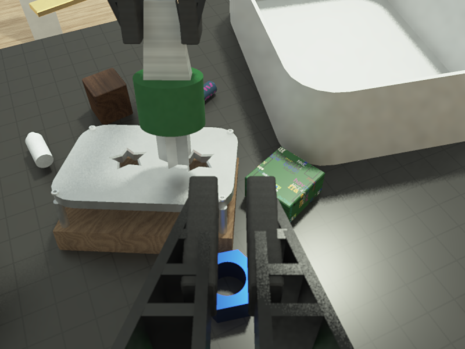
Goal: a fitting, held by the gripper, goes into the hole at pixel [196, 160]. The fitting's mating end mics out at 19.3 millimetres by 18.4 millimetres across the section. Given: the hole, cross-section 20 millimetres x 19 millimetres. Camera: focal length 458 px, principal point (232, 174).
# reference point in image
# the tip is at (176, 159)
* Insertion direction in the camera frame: [0.01, 0.79, 0.61]
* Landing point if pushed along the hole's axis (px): (177, 171)
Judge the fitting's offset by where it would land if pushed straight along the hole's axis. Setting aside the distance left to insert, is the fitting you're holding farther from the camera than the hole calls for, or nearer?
Nearer
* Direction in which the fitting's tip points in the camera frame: [0.01, 0.79, 0.61]
